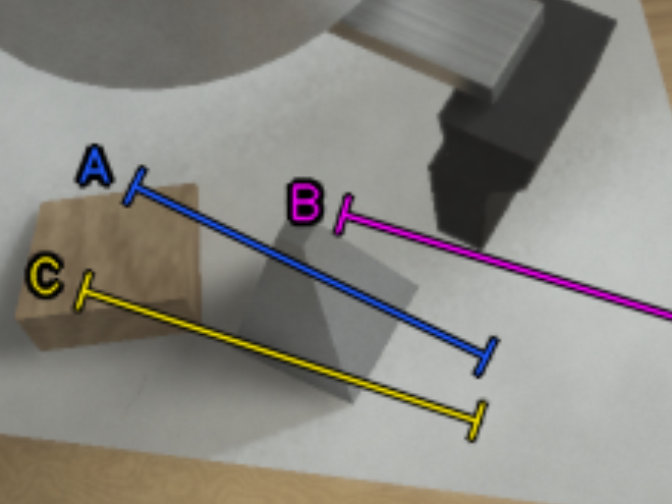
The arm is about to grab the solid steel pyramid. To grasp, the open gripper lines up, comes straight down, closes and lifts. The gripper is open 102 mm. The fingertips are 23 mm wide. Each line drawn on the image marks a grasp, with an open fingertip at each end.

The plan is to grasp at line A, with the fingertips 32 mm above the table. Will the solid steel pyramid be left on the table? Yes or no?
No
